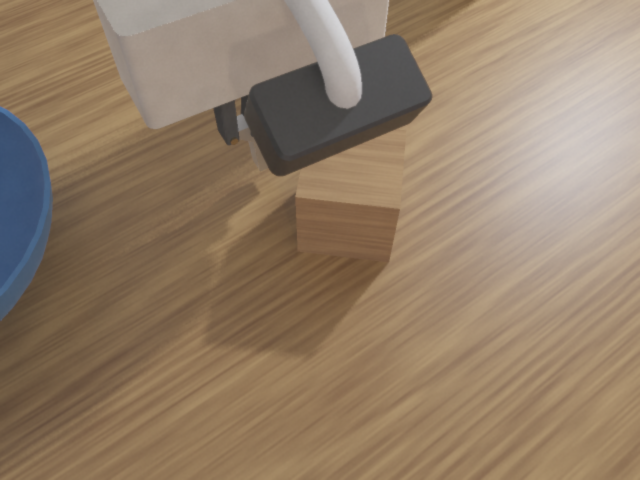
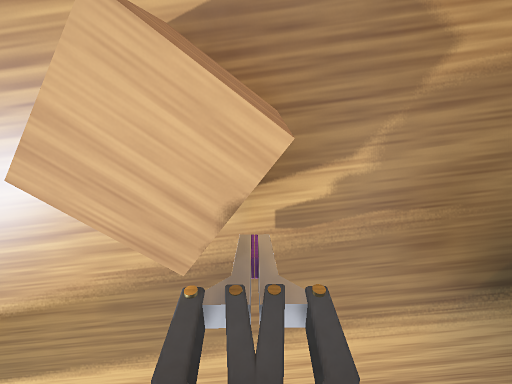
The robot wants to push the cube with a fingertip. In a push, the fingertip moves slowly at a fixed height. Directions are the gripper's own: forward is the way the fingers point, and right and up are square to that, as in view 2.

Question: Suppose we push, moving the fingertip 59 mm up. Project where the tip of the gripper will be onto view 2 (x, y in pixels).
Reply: (254, 118)

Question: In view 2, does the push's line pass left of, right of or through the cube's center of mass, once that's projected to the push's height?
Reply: Right of it

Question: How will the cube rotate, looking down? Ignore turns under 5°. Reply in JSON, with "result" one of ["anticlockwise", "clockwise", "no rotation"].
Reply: {"result": "anticlockwise"}
